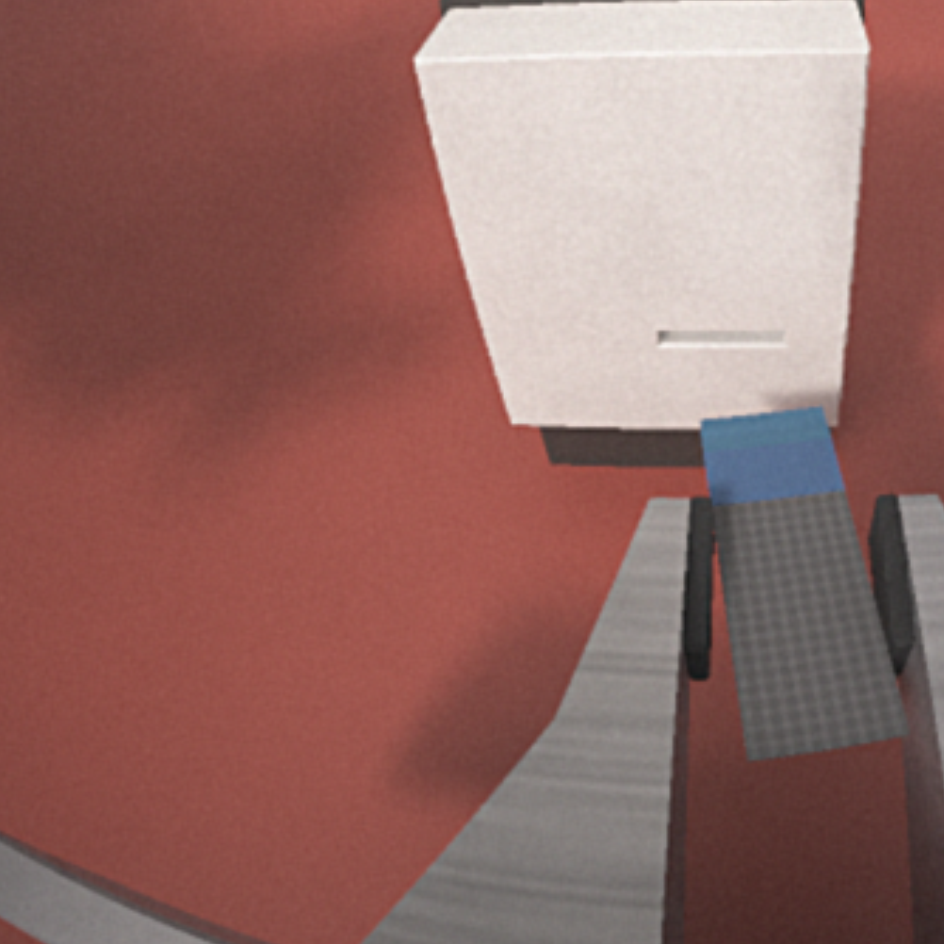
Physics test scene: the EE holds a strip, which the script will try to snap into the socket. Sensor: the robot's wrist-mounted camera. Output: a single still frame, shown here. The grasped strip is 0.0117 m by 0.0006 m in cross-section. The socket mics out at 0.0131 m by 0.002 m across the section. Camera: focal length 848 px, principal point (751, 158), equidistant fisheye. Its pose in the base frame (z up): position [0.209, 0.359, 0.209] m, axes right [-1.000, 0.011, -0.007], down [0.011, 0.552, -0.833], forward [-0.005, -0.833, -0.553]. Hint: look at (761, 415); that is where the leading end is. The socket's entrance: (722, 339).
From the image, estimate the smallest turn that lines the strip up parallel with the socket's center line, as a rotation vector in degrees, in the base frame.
[-1, 0, -7]
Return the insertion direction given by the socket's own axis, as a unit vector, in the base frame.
[0.00, -1.00, 0.00]
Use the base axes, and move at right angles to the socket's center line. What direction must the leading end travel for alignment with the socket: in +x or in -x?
+x
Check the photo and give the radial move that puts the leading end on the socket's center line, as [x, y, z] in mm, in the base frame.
[3.9, 0.0, -0.9]
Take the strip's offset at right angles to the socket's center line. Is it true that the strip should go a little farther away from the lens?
Yes
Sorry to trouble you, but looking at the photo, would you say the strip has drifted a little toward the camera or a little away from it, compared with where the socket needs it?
toward
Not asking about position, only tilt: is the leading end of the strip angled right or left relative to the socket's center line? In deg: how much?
Left, 7°
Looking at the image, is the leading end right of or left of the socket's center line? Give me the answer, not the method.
Right
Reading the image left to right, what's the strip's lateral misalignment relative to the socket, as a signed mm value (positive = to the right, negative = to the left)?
+3.9 mm
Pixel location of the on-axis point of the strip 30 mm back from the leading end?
(821, 709)
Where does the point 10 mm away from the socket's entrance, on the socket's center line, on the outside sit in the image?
(720, 412)
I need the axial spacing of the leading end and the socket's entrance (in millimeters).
11.1 mm
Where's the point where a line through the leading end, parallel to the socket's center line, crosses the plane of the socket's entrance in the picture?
(759, 332)
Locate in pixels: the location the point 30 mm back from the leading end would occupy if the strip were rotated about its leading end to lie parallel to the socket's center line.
(768, 717)
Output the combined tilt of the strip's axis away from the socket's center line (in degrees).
8°
